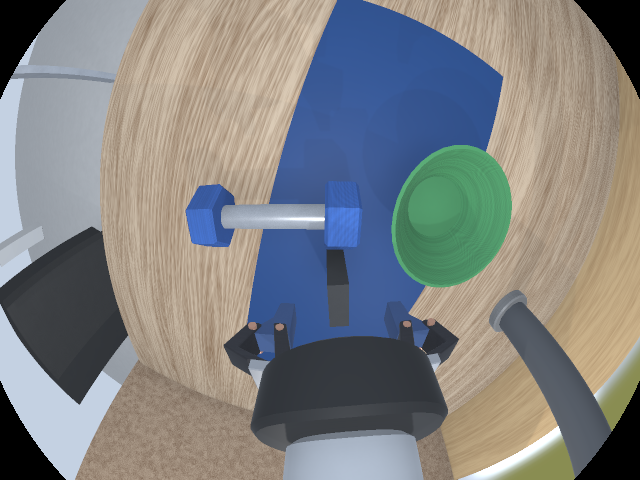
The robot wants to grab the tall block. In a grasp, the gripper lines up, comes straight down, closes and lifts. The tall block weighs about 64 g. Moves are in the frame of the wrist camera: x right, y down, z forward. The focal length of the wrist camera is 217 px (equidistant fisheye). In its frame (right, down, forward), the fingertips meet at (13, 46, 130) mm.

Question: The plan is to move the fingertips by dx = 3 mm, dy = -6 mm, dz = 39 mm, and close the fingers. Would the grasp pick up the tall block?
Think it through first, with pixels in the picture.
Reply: Open fingertips: (304, 289) and (375, 288)
Their height above the table: 86 mm
Way in: clear.
Between the pads: nothing. They close 3 mm short of it.
Answer: No
